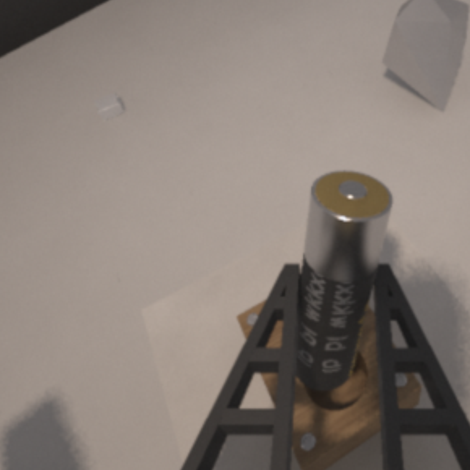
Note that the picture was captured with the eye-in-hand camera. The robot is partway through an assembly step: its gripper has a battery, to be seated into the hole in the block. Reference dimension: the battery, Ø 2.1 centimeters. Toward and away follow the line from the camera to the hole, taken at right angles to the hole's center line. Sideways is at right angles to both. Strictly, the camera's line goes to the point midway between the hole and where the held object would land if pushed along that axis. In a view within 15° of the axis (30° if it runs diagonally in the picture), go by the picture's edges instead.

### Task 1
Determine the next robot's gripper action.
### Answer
Tilt the battery's back end 17.4° left and 11.9° towards the camera, pivoting on its tip. Move the battery 2.7 mm right and 1.2 mm towards the camera. Then push it straight in.

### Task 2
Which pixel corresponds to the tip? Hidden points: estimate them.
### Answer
[322, 361]

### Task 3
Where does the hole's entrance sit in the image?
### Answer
[335, 374]

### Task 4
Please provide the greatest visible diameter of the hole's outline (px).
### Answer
70 px

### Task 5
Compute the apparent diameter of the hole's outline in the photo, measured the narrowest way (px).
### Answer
64 px

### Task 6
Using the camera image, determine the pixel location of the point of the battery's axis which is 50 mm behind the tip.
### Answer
[342, 250]

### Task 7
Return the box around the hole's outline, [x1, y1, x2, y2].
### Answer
[303, 341, 367, 410]

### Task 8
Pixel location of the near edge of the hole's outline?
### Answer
[347, 408]

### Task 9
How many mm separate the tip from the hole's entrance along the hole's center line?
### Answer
14.8 mm

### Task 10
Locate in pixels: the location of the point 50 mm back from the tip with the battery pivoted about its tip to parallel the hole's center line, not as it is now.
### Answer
[299, 297]

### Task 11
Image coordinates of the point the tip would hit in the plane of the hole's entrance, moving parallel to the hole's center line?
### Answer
[327, 374]
